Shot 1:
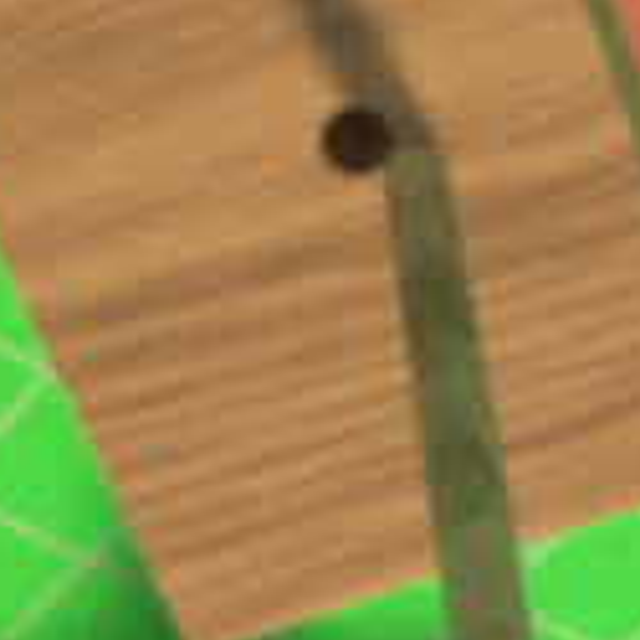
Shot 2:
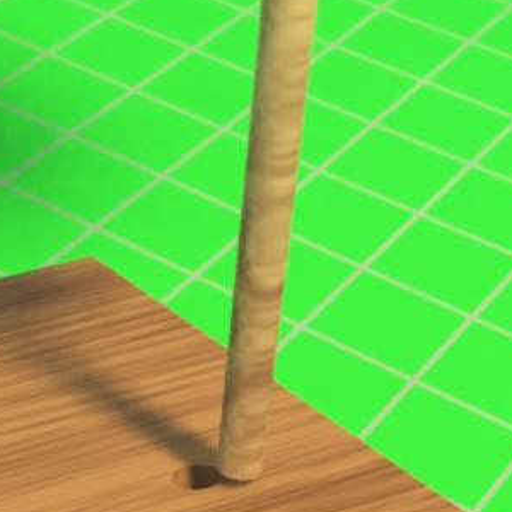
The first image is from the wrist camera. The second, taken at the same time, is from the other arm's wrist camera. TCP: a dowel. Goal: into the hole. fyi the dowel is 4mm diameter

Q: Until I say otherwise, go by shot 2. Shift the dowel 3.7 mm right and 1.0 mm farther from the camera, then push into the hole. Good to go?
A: Not yet. That move goes the wrong way. Swing the dowel's back end 6.4° left and 8.2° farther from the camera, pivoting on its tip. Move the dowel 3.7 mm left and 1.0 mm farther from the camera. Then guide it straight in.
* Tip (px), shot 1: (415, 174)
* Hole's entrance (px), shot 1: (356, 141)
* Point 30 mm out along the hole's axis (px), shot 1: (343, 405)
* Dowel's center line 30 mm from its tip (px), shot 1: (473, 528)
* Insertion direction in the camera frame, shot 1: [-0.01, -0.31, 0.95]
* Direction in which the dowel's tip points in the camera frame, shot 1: [-0.10, -0.45, 0.89]
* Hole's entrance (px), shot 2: (197, 476)
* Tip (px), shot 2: (239, 466)
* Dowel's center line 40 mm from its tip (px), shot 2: (286, 26)
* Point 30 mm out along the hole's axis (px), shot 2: (181, 147)
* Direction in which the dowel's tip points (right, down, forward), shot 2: [-0.03, 0.82, 0.57]
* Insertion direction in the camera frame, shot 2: [0.07, 0.90, 0.44]
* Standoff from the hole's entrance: 1.5 mm
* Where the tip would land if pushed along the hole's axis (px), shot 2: (240, 481)
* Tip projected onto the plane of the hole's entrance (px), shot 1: (415, 164)
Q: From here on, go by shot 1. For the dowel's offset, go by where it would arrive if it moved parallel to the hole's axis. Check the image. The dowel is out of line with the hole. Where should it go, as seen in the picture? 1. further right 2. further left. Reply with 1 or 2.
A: 2
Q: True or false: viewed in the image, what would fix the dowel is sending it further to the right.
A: False
